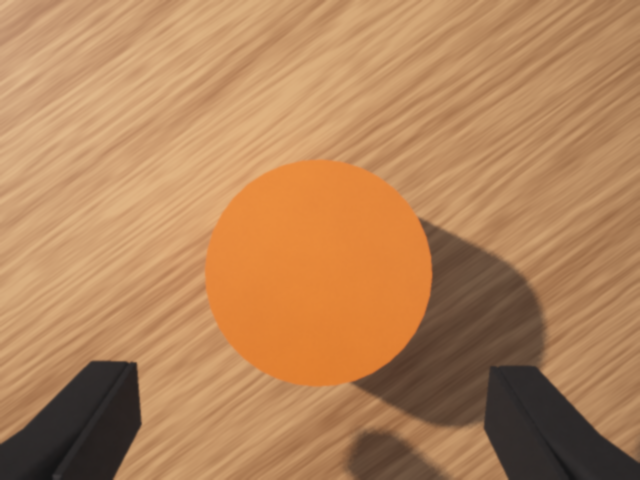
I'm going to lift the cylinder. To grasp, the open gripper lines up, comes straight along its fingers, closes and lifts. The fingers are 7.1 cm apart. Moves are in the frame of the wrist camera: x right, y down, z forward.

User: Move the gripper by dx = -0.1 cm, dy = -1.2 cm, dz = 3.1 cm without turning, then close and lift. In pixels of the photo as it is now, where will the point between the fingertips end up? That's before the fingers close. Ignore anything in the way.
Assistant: (312, 317)

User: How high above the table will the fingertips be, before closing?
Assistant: 2.4 cm

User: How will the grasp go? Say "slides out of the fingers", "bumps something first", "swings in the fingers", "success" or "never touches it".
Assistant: success

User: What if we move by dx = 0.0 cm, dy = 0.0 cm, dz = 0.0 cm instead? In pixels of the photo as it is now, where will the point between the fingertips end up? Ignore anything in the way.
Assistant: (315, 395)

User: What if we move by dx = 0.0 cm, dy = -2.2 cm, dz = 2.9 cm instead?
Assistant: (314, 278)
